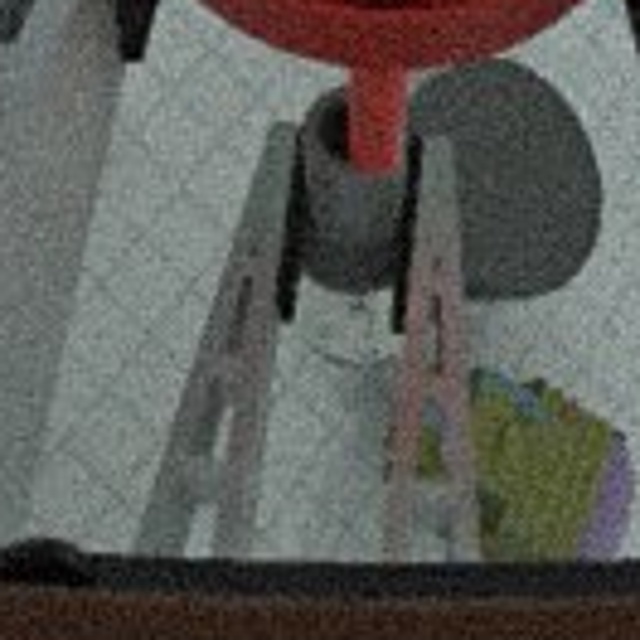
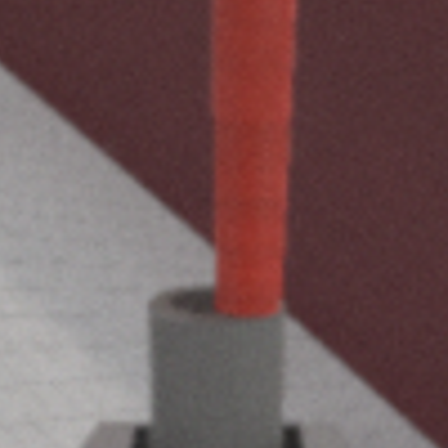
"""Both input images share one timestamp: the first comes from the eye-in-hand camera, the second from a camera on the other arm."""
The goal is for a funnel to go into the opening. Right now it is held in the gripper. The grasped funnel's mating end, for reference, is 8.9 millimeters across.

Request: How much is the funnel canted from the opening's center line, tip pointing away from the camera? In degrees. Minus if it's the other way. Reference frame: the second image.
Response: -2

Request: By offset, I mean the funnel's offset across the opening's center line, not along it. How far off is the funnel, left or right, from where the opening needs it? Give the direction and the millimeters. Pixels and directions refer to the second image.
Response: 4 mm right

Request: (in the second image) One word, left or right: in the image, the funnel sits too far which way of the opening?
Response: right

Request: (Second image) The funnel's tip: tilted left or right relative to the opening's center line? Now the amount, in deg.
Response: 1° left

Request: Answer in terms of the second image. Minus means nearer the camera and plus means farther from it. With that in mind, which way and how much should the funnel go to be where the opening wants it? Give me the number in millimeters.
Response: +4 mm

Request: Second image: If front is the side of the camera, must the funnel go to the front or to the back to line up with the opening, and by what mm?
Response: To the back, 4 mm.
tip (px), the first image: (374, 153)
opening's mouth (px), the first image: (353, 129)
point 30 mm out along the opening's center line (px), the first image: (349, 31)
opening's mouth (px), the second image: (215, 301)
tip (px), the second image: (247, 307)
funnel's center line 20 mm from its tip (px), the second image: (251, 125)
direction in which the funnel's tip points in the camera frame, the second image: [-0.01, 0.93, 0.37]
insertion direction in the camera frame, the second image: [0.01, 0.92, 0.40]
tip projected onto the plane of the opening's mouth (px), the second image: (247, 310)
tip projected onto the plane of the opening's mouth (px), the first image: (374, 154)
